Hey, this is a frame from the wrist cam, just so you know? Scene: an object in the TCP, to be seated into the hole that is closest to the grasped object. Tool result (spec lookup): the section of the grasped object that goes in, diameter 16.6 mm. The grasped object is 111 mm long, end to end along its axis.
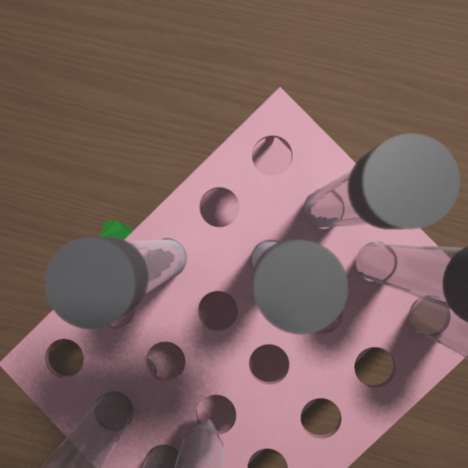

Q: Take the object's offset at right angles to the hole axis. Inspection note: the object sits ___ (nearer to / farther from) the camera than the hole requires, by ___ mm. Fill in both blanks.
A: Farther from, 3.7 mm
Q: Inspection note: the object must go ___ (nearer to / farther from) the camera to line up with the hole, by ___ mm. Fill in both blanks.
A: Nearer to, 3.7 mm
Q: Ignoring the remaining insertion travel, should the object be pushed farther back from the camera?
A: No.
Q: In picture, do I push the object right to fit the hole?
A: Yes
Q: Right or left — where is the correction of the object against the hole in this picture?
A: Right
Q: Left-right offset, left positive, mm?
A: 3.1 mm
